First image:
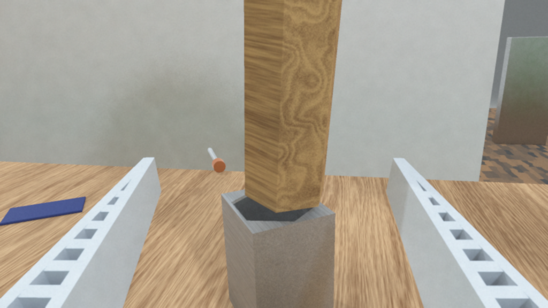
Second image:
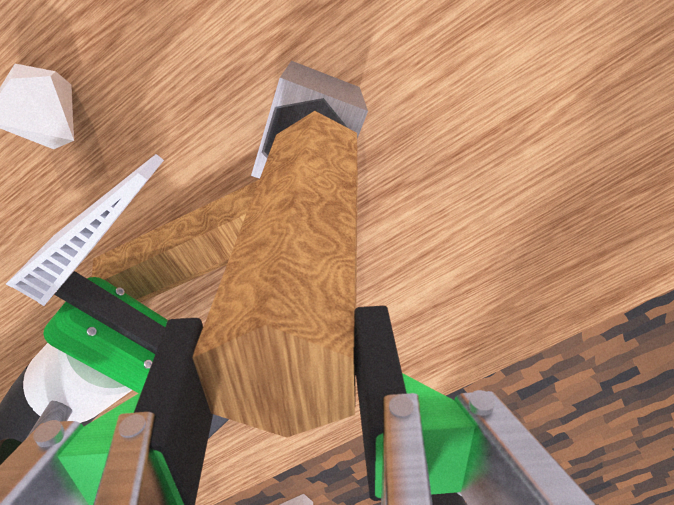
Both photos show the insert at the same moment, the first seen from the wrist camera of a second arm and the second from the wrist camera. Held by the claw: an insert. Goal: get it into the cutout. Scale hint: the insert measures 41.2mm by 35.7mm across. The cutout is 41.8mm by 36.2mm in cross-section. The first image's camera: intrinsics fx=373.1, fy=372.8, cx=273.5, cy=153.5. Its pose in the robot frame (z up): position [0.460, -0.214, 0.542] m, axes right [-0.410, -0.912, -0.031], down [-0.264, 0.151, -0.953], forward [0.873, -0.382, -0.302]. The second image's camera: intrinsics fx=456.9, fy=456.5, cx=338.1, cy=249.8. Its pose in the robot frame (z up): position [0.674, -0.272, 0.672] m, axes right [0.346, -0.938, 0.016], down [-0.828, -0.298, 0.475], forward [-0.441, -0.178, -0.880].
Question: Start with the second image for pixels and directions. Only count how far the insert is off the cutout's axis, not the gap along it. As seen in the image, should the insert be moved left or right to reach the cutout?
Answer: Left
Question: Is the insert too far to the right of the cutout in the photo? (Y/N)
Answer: Y
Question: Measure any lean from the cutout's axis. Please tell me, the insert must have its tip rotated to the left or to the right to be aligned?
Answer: To the left.
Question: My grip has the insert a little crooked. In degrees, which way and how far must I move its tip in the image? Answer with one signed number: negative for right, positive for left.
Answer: 2°
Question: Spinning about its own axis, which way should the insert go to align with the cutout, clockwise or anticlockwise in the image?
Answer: It should go clockwise.
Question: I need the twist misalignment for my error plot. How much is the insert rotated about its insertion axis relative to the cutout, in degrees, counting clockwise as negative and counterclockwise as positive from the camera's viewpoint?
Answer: 22°
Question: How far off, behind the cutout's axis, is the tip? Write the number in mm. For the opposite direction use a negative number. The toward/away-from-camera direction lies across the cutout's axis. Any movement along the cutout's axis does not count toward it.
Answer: 2.6
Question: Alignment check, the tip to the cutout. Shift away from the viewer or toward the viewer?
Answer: Toward
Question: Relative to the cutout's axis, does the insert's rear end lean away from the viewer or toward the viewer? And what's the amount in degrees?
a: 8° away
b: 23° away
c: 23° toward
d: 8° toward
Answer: a
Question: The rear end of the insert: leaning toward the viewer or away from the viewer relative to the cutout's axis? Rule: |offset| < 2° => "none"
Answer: Away
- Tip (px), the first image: (285, 189)
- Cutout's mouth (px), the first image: (274, 202)
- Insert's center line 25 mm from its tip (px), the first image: (287, 143)
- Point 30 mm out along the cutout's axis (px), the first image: (272, 145)
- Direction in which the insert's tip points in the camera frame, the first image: [-0.03, 0.90, 0.43]
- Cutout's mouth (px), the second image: (307, 144)
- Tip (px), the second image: (317, 155)
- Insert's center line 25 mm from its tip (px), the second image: (313, 181)
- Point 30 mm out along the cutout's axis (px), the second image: (304, 164)
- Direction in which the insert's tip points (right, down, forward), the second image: [0.04, -0.59, 0.80]
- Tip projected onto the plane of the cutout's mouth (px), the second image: (318, 151)
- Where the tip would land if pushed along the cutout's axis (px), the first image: (285, 201)
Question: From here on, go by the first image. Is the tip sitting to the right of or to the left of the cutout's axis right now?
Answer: Right
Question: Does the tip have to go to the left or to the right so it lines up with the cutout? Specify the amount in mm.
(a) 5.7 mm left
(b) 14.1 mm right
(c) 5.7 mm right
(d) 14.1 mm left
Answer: a
